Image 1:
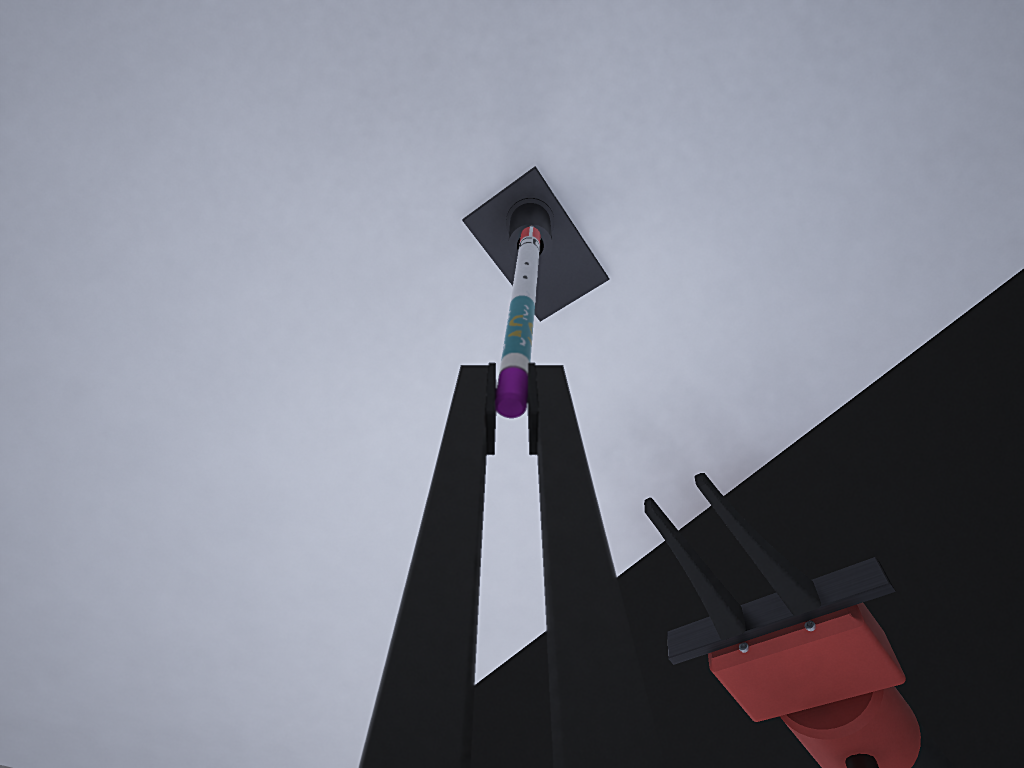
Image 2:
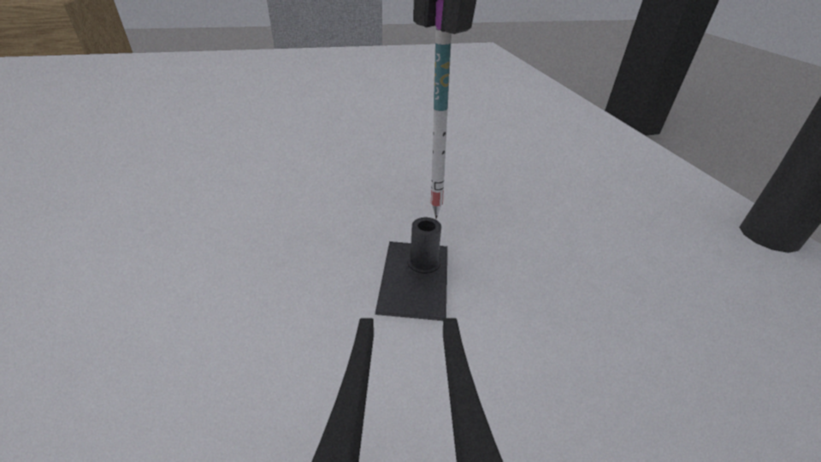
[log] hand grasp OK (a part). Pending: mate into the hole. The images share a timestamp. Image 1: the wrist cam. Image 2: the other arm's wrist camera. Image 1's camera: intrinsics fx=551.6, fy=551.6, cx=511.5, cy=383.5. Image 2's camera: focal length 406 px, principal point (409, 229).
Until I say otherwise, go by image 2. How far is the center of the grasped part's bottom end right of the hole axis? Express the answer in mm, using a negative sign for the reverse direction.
+6
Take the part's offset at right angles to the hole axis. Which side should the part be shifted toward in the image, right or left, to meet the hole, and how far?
Left, 6 mm
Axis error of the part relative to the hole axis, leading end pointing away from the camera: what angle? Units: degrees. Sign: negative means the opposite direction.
-1
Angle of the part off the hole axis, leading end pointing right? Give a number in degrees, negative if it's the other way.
+3
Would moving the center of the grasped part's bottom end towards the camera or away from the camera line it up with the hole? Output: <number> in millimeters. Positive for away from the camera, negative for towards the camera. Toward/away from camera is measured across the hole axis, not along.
-8
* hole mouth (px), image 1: (530, 246)
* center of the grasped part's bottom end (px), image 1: (531, 225)
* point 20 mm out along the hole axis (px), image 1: (530, 263)
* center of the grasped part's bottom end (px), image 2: (436, 218)
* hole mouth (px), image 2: (426, 225)
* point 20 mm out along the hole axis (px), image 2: (428, 200)
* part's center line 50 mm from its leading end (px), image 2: (438, 149)
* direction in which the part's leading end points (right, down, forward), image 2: [0.01, 0.80, 0.60]
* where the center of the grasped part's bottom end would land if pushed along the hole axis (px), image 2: (436, 219)
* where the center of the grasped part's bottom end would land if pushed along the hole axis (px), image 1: (531, 225)
